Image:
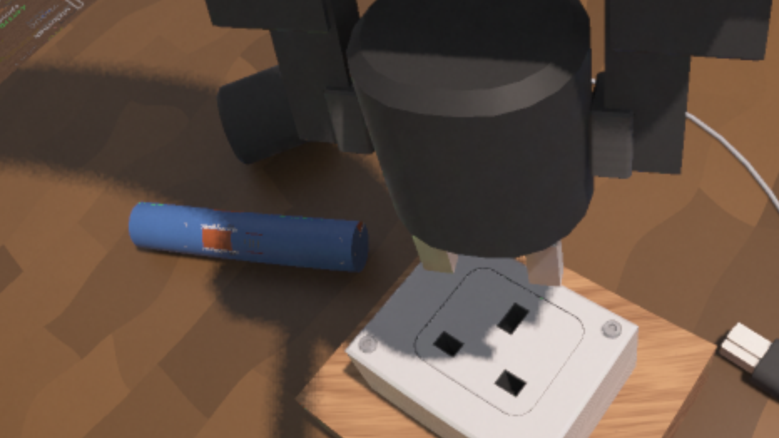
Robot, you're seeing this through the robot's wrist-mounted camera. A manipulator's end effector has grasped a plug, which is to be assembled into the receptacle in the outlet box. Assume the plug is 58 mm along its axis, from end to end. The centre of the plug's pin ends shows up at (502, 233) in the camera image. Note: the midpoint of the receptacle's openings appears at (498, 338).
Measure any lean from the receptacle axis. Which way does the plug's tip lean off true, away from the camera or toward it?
Toward
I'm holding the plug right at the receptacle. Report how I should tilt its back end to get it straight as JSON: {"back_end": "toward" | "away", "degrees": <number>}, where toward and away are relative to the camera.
{"back_end": "toward", "degrees": 2}
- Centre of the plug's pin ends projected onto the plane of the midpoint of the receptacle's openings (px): (531, 356)
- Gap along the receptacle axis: 66.5 mm
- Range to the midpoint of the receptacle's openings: 22.7 cm
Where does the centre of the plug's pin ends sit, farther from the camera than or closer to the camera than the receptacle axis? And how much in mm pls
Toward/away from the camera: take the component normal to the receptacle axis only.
Closer, 8.2 mm
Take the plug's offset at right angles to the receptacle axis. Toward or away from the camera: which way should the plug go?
Away from the camera
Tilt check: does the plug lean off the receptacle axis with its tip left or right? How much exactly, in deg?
Left, 1 deg
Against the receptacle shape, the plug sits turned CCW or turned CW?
CCW
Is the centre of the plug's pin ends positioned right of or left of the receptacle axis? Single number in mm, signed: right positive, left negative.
7.7
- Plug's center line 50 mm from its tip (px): (471, 59)
